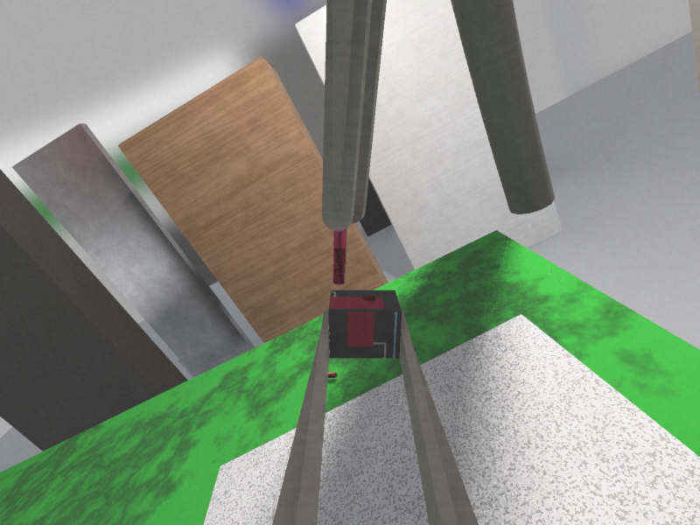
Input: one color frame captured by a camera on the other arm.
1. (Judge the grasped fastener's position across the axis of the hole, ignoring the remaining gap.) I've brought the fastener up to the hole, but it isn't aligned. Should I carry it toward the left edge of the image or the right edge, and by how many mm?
The right edge, 14.1 mm
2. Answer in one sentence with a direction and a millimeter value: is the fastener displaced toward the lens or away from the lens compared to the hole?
It is displaced 5.5 mm away from the lens.
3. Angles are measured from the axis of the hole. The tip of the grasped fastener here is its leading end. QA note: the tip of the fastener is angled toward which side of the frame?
Left
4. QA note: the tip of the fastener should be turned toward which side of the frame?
Right
